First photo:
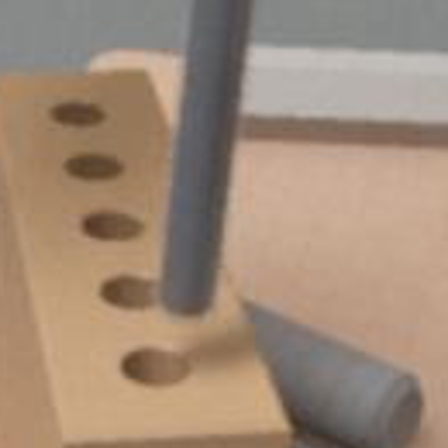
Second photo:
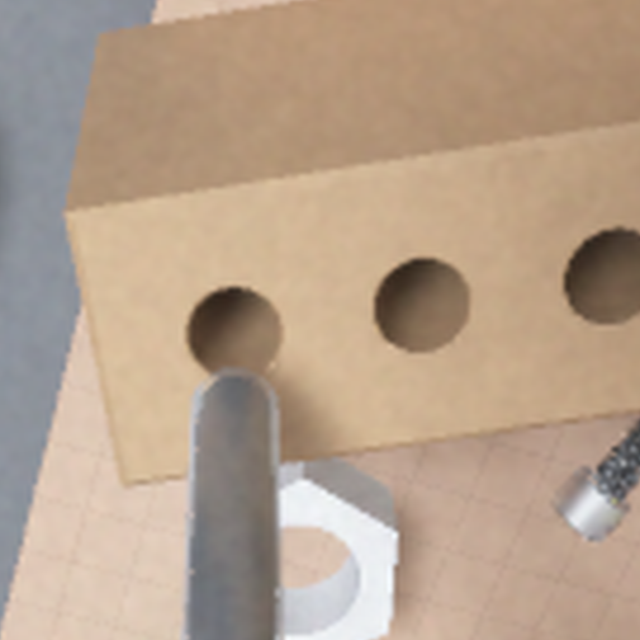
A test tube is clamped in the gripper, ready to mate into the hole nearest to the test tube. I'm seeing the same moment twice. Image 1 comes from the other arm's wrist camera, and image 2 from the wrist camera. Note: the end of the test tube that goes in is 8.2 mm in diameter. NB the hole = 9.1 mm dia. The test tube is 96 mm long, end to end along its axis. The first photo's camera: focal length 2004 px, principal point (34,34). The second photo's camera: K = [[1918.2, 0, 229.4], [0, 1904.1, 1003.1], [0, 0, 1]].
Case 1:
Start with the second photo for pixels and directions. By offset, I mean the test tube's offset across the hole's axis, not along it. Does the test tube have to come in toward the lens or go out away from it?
in
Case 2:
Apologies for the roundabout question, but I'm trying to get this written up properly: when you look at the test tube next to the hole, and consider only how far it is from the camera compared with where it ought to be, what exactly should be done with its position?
Move it closer to the camera
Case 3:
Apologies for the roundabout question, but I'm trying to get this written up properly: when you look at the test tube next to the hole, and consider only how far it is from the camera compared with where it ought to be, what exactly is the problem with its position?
It's too far from the camera
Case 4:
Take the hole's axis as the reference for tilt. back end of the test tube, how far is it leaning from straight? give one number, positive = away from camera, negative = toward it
+3.2°
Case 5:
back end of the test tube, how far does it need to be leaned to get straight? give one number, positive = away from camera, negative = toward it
-3.2°
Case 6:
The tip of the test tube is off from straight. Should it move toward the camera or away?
away
